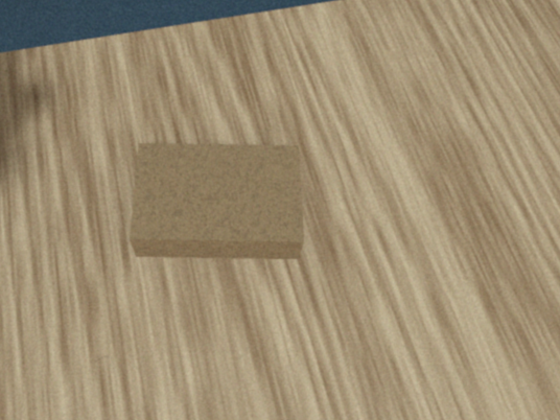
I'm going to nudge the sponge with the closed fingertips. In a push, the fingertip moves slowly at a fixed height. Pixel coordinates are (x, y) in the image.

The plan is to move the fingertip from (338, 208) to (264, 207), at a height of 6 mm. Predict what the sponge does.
It slides along with almost no turn.
